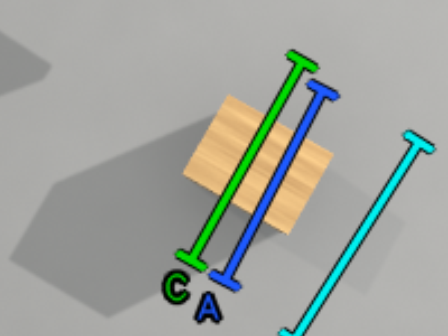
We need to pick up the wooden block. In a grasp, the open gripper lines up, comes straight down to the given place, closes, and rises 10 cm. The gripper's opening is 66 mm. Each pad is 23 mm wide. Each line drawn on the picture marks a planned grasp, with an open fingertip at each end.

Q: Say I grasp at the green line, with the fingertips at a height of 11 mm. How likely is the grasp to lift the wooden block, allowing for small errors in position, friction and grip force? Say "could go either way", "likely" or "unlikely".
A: likely
